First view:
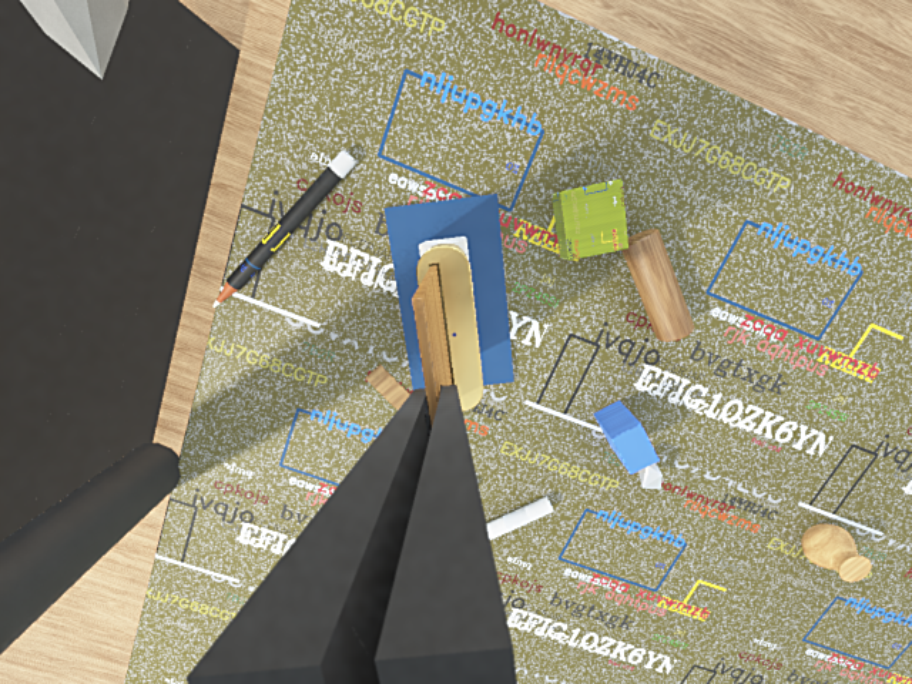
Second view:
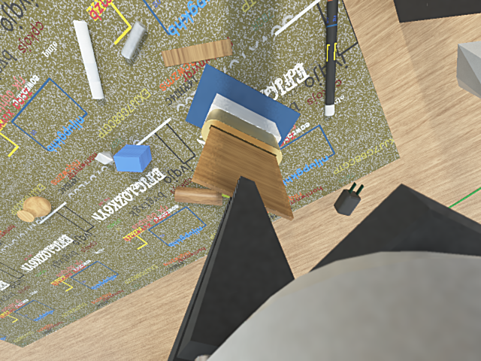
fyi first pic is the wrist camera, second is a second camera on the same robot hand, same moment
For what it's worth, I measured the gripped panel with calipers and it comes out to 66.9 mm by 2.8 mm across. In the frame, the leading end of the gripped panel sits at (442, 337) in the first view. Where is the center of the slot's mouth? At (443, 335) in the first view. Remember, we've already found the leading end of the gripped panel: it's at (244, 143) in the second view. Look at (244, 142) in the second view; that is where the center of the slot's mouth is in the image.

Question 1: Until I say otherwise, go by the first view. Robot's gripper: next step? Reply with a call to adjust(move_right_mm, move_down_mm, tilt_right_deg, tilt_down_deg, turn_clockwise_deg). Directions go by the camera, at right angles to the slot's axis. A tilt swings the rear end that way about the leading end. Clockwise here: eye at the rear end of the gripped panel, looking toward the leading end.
adjust(0.1, 0.0, 0, 0, 0)
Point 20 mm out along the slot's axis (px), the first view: (441, 347)
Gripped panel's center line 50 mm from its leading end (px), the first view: (439, 372)
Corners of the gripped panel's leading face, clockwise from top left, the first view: (430, 266), (436, 265), (454, 401), (448, 402)
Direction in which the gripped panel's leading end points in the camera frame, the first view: [-0.01, -0.27, 0.96]
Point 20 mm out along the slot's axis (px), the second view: (244, 151)
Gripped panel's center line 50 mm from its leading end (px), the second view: (244, 170)
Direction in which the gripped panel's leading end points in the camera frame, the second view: [0.01, -0.53, 0.85]
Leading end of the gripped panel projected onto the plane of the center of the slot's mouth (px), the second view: (244, 142)
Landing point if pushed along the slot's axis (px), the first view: (443, 335)
